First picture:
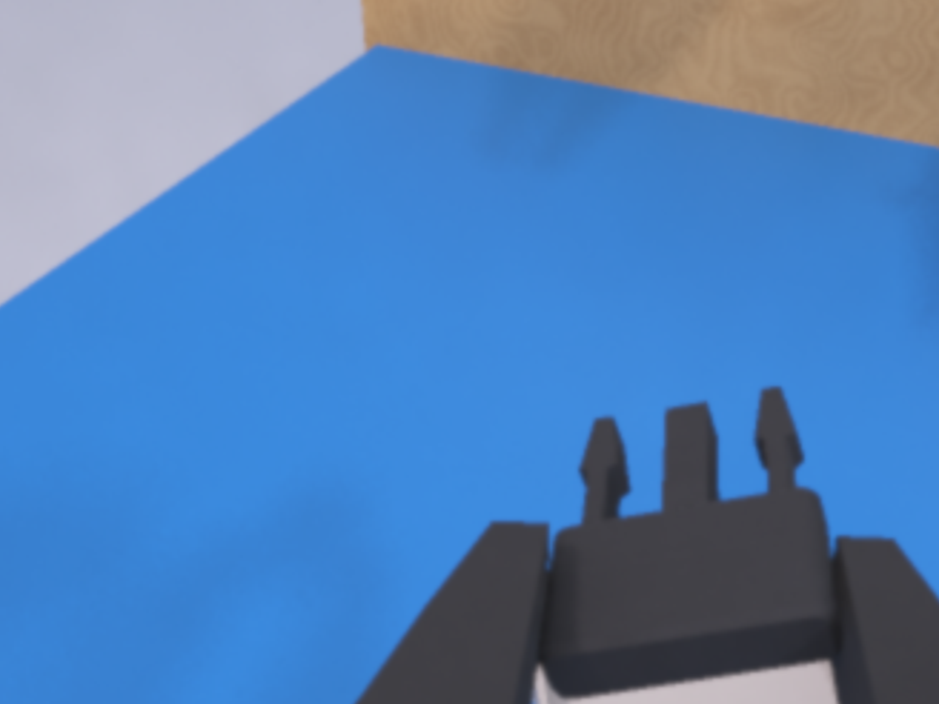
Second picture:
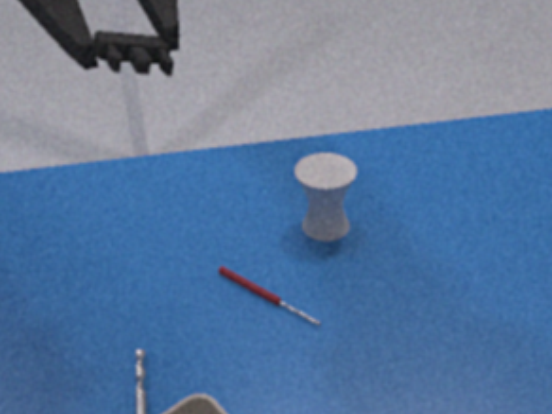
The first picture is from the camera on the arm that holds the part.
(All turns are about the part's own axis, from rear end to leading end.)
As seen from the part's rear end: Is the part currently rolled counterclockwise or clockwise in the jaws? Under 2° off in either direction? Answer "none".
Counterclockwise
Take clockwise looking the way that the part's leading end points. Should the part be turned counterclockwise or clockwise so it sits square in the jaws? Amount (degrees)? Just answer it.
Clockwise, 17°
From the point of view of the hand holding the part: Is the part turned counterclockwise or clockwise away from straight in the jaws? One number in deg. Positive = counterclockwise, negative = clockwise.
17
